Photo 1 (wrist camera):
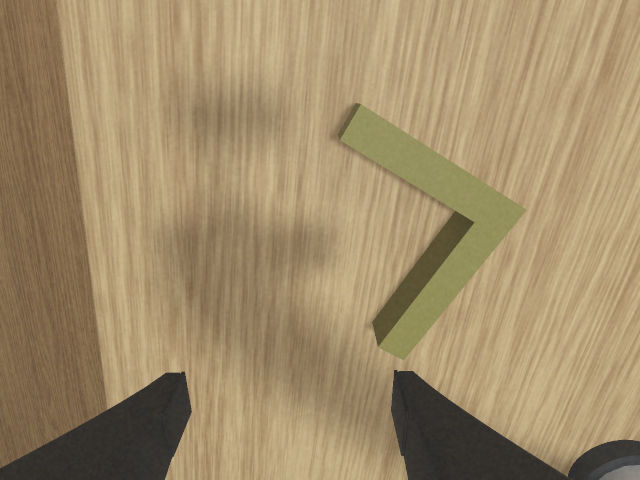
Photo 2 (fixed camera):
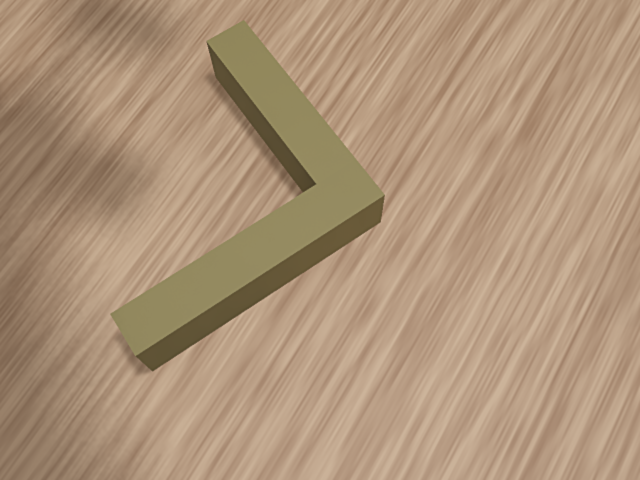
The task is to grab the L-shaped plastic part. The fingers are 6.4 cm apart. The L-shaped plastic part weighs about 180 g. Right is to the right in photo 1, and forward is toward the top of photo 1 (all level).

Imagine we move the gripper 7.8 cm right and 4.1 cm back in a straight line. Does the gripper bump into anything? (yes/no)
no
